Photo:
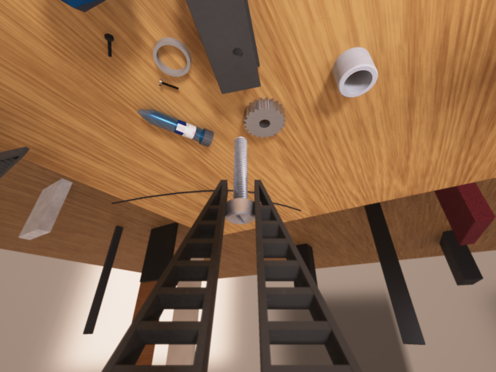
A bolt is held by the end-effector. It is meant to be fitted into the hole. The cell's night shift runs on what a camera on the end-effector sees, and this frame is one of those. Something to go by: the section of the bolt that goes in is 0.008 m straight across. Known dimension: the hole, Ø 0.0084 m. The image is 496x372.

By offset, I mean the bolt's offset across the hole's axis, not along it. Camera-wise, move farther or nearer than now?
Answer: Nearer
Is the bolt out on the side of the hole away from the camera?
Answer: Yes
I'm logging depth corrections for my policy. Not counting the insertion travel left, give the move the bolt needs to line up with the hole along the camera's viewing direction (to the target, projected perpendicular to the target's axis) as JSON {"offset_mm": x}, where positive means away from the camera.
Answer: {"offset_mm": -4.0}
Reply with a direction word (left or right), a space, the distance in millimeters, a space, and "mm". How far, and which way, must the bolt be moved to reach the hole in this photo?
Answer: left 4.0 mm
